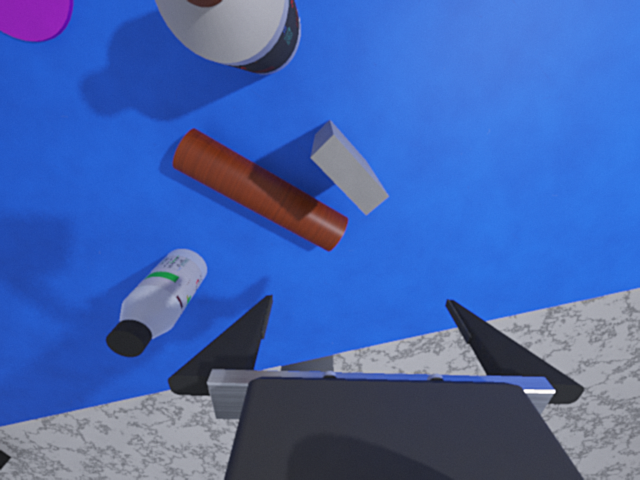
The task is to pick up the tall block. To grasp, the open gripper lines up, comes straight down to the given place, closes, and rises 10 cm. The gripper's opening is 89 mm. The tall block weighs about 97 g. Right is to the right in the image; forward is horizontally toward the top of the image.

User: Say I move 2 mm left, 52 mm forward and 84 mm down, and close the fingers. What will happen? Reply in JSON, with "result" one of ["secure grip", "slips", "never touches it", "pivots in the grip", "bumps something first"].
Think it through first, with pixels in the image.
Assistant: Open fingertips: [284, 161] and [412, 164]
Their height above the table: 84 mm
Way in: clear.
The fingers overlap it by 25 mm from their tips.
Width at the pads: 31 mm
Once gripped, the pads press on it about 15° from head-on.
Weight: about 97 g
Center of mass: [345, 159], 5 mm horizontally from the middle of where it's gripped
The pads can hold that.
Answer: {"result": "secure grip"}
